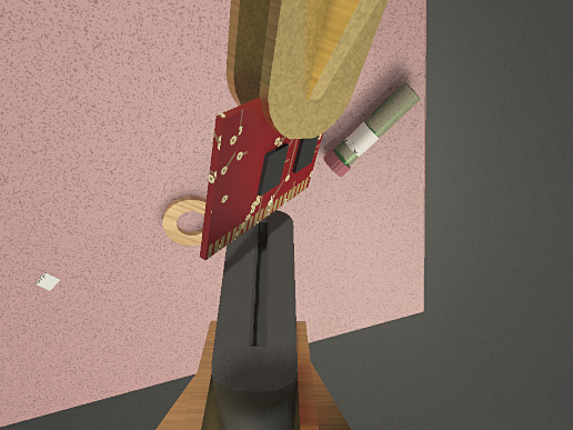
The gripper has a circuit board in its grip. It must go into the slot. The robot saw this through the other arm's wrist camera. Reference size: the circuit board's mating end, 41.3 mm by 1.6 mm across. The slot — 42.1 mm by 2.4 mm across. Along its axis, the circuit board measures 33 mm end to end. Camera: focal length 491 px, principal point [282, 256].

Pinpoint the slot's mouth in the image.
[261, 273]
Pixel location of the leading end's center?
[260, 218]
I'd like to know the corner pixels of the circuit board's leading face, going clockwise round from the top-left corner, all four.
[199, 257], [302, 185], [307, 187], [205, 261]
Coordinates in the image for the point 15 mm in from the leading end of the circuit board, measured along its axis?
[271, 165]
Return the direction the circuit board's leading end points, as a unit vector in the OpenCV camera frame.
[-0.20, 0.73, 0.66]
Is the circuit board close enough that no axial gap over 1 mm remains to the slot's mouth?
No
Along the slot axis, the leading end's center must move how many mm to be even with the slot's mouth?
10 mm
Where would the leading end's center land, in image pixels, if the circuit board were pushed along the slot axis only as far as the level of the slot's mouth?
[260, 250]
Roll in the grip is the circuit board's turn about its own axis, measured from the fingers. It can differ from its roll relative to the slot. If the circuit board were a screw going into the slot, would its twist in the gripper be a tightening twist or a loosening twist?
It would be a loosening twist of 18.4 degrees.
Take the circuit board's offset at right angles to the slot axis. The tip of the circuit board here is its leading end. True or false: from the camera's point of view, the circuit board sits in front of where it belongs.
False
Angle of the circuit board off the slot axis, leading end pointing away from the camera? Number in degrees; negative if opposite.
1.1
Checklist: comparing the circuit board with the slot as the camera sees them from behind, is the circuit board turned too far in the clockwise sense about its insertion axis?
Yes
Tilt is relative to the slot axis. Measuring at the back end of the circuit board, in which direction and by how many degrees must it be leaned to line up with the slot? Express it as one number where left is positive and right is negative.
+10.5°
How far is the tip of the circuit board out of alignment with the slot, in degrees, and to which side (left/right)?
10.5 degrees, left
